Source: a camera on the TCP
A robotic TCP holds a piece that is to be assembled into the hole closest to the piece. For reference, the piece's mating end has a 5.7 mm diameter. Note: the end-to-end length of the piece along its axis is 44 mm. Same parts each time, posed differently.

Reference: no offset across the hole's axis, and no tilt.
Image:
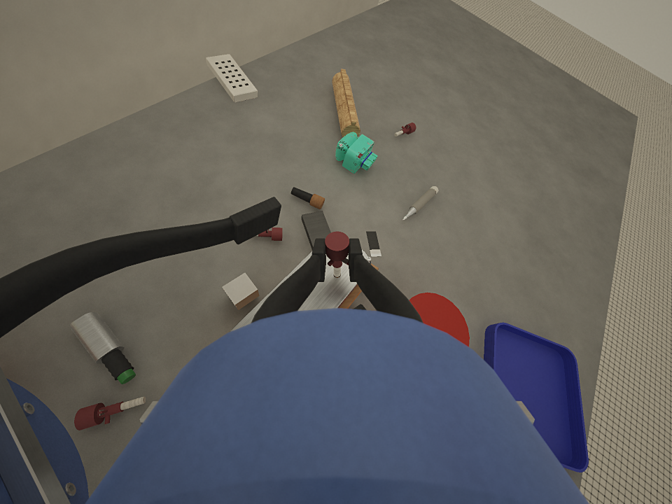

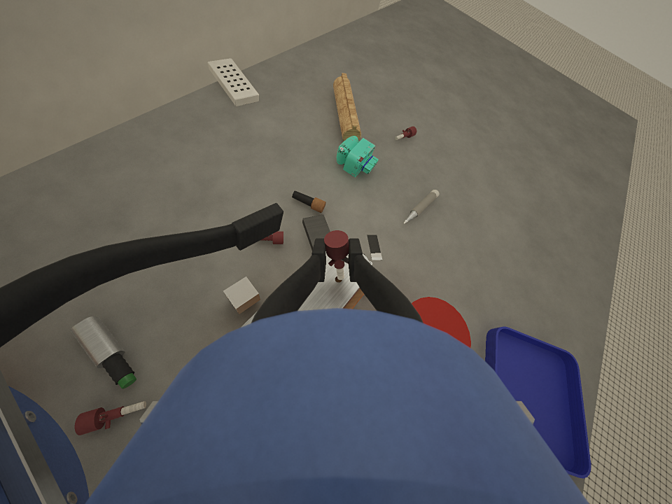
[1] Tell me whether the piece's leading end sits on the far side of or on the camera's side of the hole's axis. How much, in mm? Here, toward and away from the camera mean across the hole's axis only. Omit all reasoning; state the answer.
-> far side, 0.1 mm
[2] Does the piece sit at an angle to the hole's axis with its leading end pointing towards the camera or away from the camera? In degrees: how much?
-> towards, 6°
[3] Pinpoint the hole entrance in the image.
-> (338, 279)
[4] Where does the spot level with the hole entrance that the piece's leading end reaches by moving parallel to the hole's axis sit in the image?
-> (340, 279)

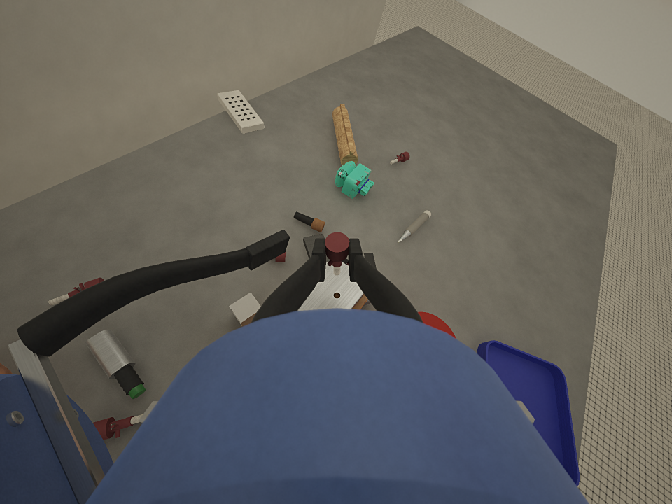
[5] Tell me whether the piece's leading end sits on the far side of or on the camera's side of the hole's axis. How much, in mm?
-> far side, 5.1 mm
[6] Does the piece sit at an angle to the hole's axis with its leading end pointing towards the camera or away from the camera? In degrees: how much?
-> away, 7°
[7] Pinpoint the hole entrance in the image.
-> (336, 295)
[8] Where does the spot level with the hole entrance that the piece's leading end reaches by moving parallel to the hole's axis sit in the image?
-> (336, 290)

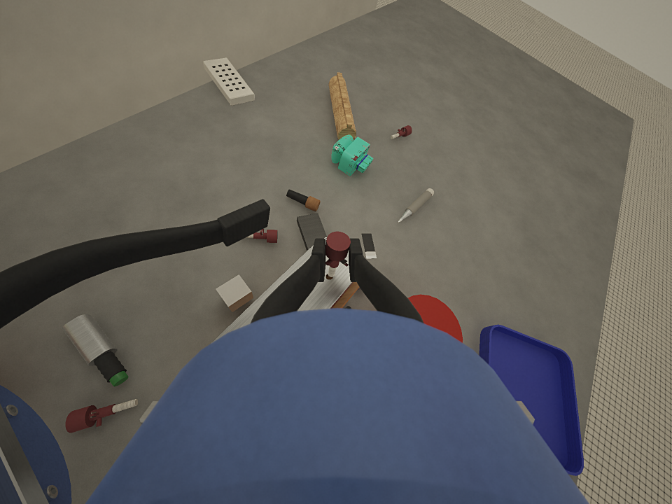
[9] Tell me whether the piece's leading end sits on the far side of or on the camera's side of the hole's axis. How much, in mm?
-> far side, 0.9 mm
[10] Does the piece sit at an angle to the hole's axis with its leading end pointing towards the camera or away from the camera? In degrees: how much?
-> away, 1°
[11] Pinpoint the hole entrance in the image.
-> (329, 276)
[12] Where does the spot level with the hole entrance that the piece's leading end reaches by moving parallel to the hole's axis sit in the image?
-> (331, 275)

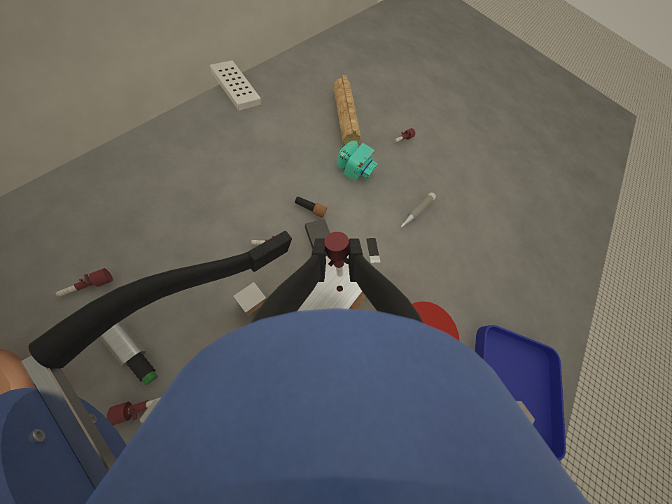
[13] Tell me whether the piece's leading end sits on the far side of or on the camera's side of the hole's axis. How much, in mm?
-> far side, 1.2 mm
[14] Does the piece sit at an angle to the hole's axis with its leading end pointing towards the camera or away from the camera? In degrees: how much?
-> towards, 2°
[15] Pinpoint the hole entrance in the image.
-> (339, 288)
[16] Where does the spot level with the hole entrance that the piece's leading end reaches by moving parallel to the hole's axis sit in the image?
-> (339, 287)

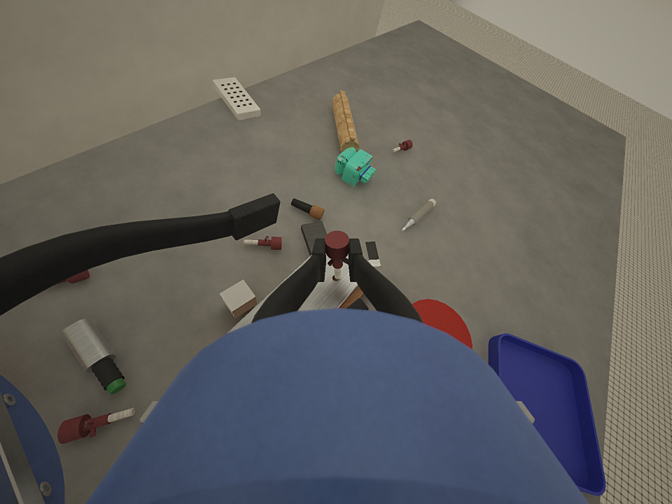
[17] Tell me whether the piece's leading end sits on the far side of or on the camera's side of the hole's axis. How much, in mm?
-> far side, 0.9 mm
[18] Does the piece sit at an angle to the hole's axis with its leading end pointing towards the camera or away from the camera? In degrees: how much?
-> 0°
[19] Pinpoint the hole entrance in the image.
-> (335, 277)
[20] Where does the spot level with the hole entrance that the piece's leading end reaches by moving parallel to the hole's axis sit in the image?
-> (338, 276)

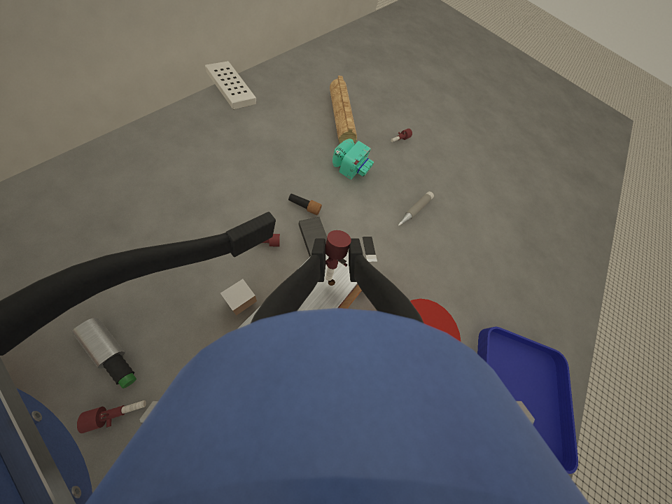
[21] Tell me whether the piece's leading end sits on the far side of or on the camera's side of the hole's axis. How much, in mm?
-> camera's side, 1.8 mm
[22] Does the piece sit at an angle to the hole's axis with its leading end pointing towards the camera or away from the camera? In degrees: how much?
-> towards, 8°
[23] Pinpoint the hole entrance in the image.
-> (331, 282)
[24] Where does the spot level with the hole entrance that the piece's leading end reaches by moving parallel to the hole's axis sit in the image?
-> (329, 284)

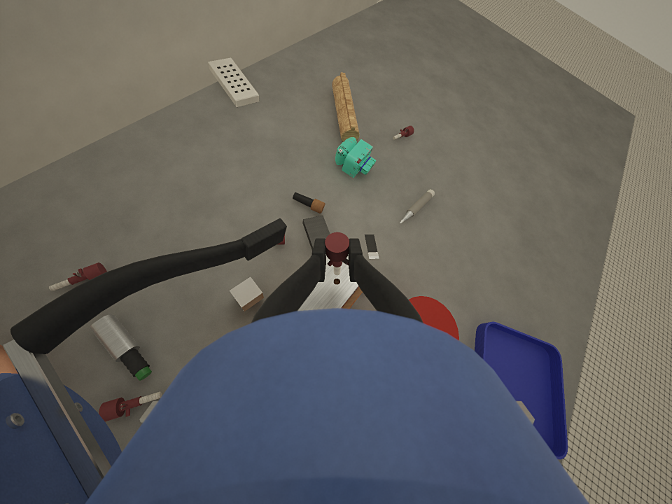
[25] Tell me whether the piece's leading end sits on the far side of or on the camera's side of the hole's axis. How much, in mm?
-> camera's side, 1.2 mm
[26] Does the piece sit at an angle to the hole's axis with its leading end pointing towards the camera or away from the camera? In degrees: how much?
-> away, 2°
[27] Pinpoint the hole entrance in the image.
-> (336, 281)
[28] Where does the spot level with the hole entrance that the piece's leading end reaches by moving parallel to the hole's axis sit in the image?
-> (337, 282)
